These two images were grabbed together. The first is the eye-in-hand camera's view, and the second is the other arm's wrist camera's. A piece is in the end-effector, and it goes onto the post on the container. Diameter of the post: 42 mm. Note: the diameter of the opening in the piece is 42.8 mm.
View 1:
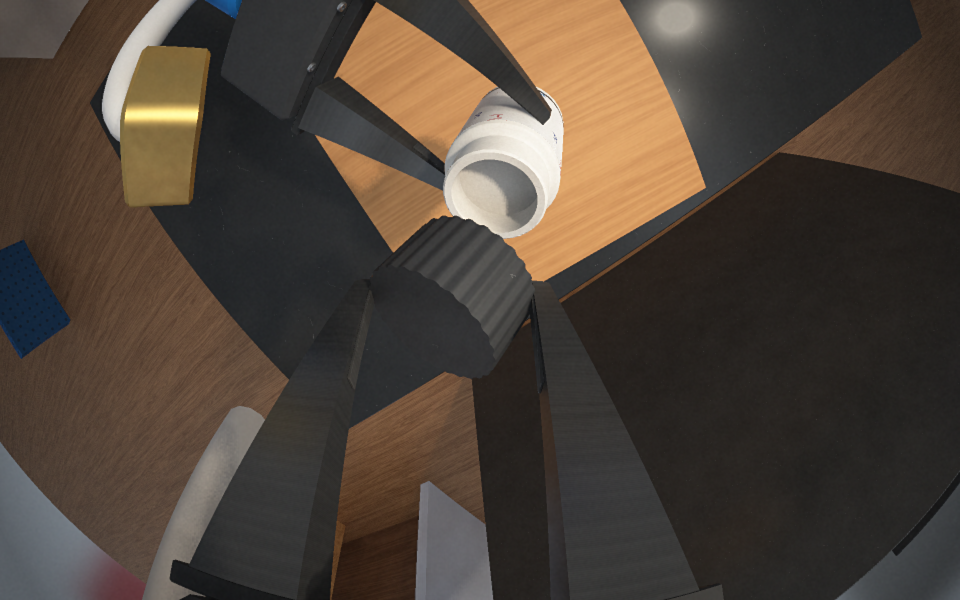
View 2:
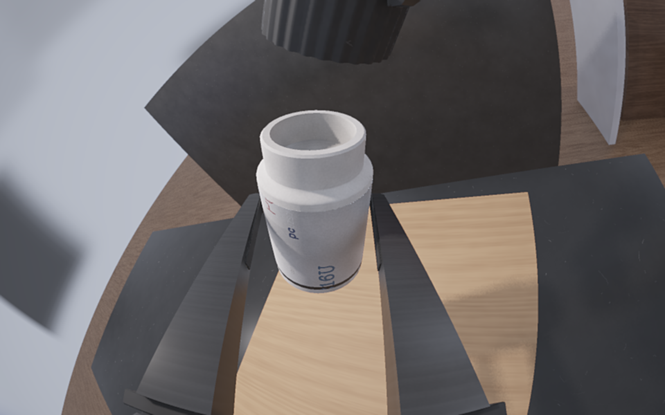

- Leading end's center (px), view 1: (472, 274)
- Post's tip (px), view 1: (493, 198)
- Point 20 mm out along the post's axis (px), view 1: (484, 228)
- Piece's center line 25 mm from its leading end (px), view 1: (428, 325)
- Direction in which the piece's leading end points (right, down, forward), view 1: [0.51, -0.65, 0.56]
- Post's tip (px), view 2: (312, 129)
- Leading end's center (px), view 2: (327, 34)
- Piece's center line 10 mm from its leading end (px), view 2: (333, 9)
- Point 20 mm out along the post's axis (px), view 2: (310, 80)
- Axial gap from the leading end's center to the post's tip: 37.0 mm
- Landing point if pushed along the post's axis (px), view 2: (328, 124)
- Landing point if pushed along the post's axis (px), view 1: (492, 212)

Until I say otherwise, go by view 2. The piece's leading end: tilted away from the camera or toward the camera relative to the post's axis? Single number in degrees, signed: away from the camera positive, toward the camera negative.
+15

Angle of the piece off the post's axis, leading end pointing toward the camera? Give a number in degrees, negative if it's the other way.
-15

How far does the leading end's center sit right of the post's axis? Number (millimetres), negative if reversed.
+6.2

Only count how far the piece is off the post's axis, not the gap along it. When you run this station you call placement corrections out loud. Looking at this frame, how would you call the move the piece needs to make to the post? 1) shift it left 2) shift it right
1

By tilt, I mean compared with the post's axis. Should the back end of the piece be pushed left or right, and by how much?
Left, 12°

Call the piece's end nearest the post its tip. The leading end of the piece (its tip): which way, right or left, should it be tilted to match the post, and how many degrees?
Right, 12°

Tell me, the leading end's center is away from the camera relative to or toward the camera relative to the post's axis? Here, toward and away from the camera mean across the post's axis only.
Away

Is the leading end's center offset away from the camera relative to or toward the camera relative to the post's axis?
Away
